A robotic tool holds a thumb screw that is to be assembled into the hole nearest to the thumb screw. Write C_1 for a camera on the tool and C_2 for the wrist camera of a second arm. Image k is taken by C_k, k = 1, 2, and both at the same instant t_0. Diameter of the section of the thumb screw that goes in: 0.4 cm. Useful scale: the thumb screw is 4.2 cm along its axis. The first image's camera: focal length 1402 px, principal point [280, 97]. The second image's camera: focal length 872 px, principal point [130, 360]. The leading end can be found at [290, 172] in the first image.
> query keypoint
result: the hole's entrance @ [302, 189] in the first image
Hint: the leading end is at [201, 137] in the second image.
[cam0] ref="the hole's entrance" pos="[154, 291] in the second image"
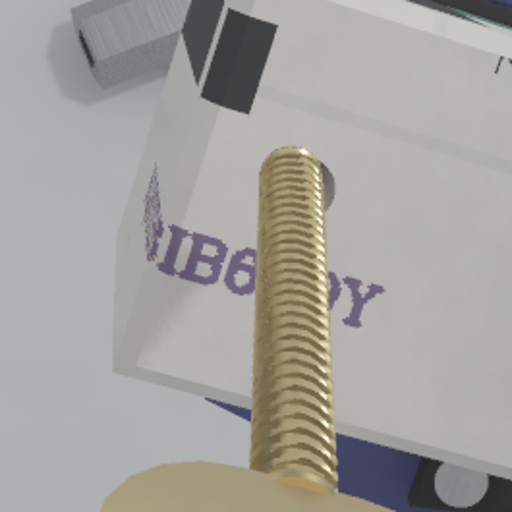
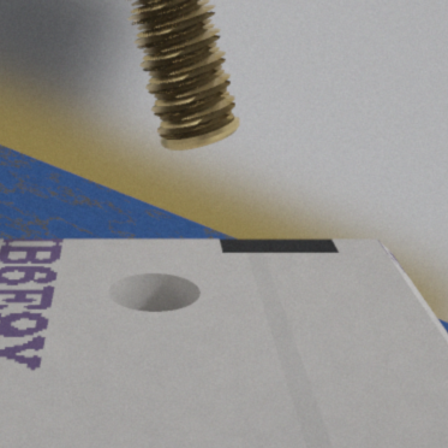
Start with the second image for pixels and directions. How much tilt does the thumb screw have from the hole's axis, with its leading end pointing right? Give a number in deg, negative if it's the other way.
+16

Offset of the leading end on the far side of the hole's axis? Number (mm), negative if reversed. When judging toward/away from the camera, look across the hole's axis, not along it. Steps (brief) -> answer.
The second image: leading end at [201, 137], hole at [154, 291]
The first image: leading end at [290, 172], hole at [302, 189]
Let g be the gap along the axis, d the offset away from the second image's camera, and s the offset to the right in the second image
s ≈ 2.1 mm
In the second image it looks 7.3 mm out along the axis: 0.91 g + 0.41 d - 0.01 s = 7.3
In the first image it looks -1.3 mm out along the axis: 0.26 g - 0.71 d - 0.65 s = -1.3
Solving: g = 6.9 mm, d = 2.5 mm
Answer: +2.5

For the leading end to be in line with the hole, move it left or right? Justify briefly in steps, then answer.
Leading end at [201, 137], hole at [154, 291]
Gap along the axis ≈ 6.9 mm
Pushed straight in, it lands at [195, 272]
Its miss has a component of 40.9 px right
Scale that way ≈ 19.94 px/mm
Offset = 40.9 / 19.94 = 2.1 mm
Answer: left
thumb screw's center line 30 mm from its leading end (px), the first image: [293, 493]
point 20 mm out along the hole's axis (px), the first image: [347, 277]
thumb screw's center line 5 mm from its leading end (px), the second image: [175, 29]
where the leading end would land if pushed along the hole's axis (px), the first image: [279, 149]
